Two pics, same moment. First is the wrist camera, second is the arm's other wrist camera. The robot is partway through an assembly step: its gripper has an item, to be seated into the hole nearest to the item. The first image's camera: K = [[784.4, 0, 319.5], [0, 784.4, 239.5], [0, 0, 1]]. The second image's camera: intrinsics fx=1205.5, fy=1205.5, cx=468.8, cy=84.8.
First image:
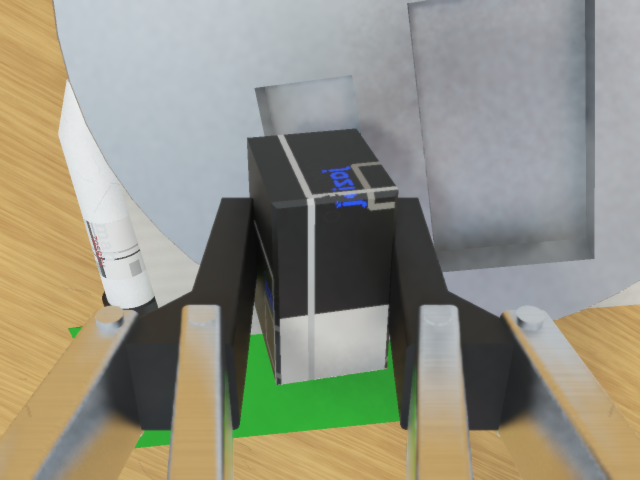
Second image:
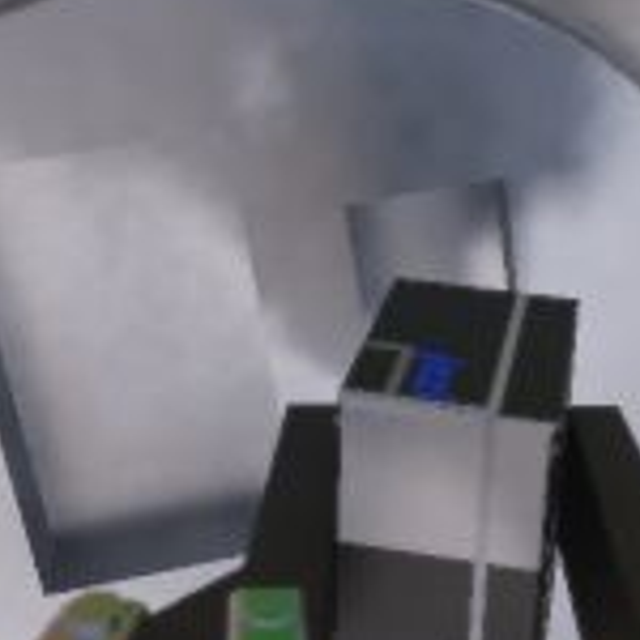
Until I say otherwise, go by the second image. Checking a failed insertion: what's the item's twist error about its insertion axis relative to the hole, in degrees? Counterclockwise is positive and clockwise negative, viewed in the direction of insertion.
-10°

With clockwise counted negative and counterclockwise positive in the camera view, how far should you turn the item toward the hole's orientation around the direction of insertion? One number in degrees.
+10°

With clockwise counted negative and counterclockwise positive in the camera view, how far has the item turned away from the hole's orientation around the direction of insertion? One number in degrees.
-10°

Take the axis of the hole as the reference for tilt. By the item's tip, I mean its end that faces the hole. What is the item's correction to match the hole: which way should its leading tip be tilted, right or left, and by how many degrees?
Left, 17 degrees

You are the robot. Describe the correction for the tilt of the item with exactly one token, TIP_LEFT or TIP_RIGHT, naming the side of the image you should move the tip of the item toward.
TIP_LEFT

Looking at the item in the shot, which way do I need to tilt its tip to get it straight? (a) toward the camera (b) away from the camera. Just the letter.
a

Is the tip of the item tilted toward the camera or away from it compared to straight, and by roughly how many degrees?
Away from the camera, 7°

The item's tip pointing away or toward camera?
away
